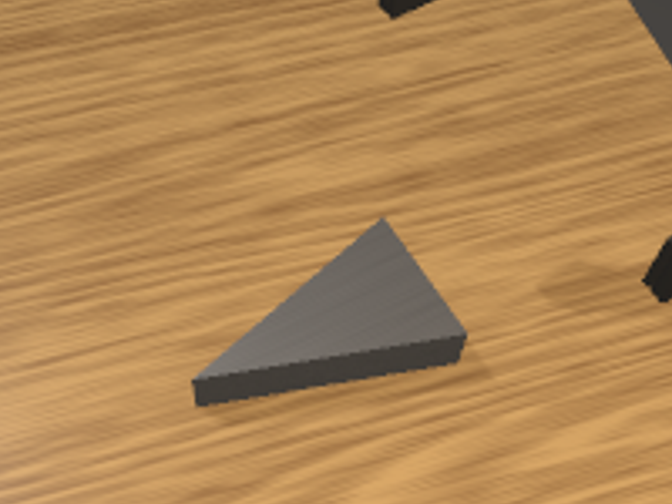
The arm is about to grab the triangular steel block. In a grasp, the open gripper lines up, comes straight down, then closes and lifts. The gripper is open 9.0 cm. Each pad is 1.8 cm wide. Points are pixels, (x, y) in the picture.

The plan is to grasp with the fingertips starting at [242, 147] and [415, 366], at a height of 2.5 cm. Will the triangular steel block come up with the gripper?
No.
